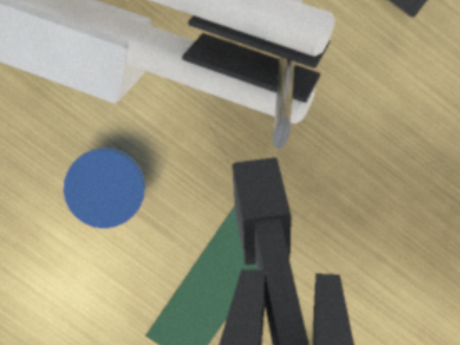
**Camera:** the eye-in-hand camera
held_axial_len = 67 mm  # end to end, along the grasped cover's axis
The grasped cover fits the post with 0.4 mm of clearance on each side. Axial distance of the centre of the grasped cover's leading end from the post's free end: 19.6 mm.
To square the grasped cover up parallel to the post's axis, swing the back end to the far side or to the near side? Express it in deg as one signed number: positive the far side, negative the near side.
-9
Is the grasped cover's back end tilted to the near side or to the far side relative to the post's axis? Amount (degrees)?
far side, 9°
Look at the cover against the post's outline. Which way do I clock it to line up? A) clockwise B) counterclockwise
A
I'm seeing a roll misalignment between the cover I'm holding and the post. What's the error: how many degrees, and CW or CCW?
13° CCW
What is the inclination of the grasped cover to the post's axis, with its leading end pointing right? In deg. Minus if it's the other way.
-14
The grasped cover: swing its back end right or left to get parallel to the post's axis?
left
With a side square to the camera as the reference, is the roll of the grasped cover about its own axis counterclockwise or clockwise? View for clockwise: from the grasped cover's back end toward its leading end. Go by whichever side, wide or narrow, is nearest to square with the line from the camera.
clockwise
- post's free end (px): [281, 133]
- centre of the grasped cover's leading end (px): [255, 182]
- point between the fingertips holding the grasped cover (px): [289, 291]
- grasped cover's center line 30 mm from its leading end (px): [279, 296]
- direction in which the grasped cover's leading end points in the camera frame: [-0.16, -0.69, 0.71]
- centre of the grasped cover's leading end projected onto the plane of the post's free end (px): [260, 132]
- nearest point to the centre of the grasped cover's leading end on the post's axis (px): [277, 183]
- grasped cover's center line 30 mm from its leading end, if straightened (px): [244, 279]
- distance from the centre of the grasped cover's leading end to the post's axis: 5.0 mm
